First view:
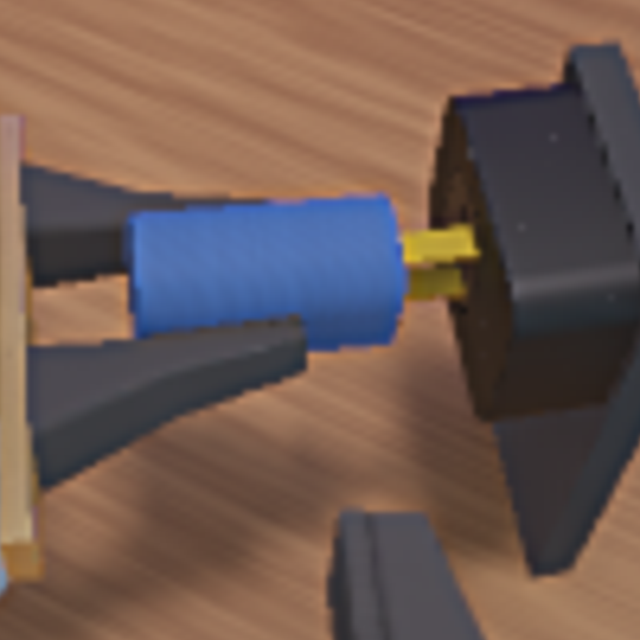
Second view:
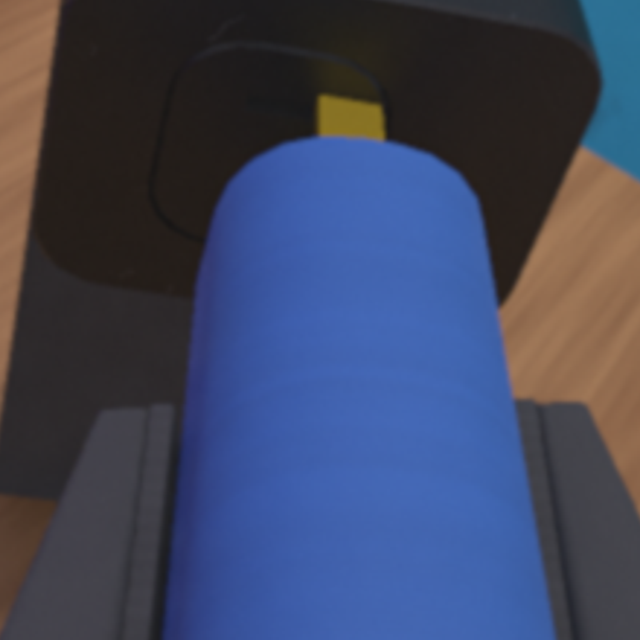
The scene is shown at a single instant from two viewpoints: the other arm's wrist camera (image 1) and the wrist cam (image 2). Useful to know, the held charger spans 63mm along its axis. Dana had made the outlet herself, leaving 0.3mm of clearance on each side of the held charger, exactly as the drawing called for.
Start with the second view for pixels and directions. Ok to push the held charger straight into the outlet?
No. Tilt the held charger's back end 2° away from the camera, pivoting on its leading end. Shift the held charger 7 mm left and 1 mm away from the camera. Then slide it straight in.
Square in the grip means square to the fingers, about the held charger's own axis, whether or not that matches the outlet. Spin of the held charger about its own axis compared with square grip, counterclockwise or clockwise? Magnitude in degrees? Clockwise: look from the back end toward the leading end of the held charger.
clockwise, 14°
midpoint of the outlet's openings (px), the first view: [460, 240]
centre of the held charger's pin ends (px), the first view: [467, 262]
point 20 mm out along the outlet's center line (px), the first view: [358, 252]
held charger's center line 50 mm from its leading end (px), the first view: [203, 286]
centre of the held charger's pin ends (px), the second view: [333, 152]
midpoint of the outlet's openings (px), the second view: [267, 154]
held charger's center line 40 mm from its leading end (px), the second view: [344, 497]
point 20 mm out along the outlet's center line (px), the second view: [261, 307]
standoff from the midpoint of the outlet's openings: 0 mm
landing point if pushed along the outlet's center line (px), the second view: [333, 149]
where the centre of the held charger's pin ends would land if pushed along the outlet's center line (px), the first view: [469, 261]
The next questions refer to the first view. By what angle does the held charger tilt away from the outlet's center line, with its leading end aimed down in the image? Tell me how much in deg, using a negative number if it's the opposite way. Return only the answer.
1
